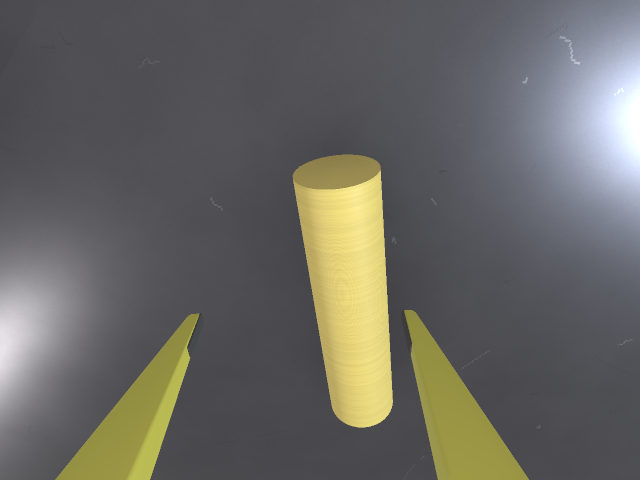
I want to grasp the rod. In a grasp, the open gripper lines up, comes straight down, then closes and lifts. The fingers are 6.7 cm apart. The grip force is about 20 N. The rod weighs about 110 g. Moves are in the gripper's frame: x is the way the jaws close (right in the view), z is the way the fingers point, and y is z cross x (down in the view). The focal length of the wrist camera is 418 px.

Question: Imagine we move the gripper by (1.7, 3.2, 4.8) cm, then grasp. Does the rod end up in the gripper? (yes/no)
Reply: yes
